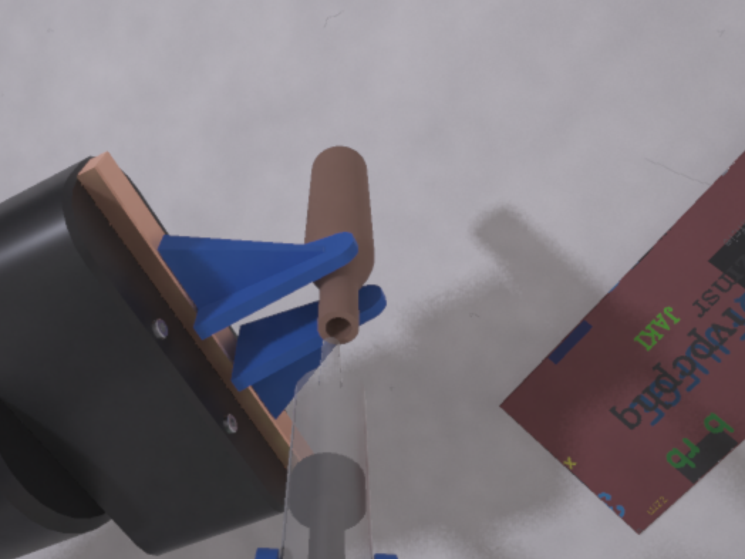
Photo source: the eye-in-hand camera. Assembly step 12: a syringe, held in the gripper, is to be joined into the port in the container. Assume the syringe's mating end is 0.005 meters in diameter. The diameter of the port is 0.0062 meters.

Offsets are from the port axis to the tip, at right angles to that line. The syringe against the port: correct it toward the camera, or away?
toward the camera
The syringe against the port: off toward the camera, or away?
away
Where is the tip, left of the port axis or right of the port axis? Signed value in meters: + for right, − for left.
-0.002
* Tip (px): (331, 343)
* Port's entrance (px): (338, 328)
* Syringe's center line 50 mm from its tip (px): (327, 529)
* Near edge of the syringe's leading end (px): (331, 336)
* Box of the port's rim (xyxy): [325, 317, 351, 338]
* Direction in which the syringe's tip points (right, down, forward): [0.06, -0.48, 0.88]
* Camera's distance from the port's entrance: 15.5 cm
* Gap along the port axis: 0.002 m
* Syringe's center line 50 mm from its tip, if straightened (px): (327, 529)
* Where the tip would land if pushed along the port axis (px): (331, 339)
